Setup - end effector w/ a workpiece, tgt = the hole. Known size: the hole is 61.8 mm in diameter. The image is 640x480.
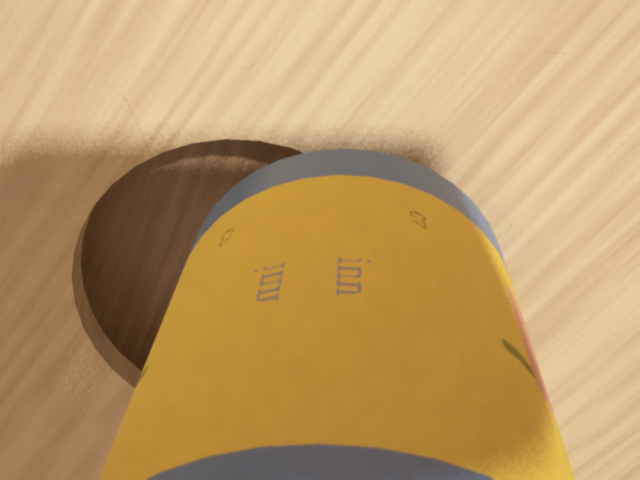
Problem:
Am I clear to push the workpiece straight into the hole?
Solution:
Not yet. Swing the workpiece's rear end 4° right and 5° towards the camera, pivoting on its leading end. Shift the workpiece 18.9 mm left and 5.4 mm away from the camera. Then guide it straight in.
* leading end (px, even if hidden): [345, 285]
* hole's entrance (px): [241, 297]
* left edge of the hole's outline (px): [73, 294]
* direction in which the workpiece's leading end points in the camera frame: [0.05, -0.53, 0.85]
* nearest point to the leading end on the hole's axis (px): [239, 309]
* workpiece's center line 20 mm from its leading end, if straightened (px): [353, 354]
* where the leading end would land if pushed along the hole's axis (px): [344, 274]
